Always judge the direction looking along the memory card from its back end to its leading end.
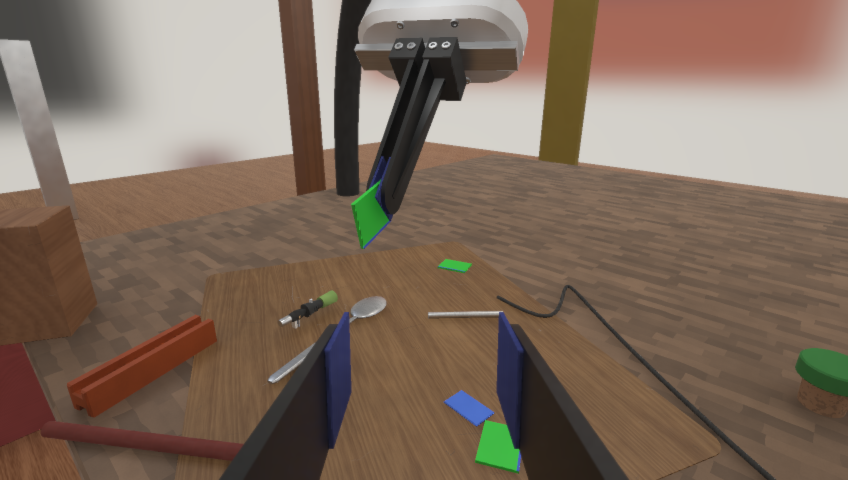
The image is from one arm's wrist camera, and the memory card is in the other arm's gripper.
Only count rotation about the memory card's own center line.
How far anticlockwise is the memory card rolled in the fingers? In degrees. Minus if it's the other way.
-4
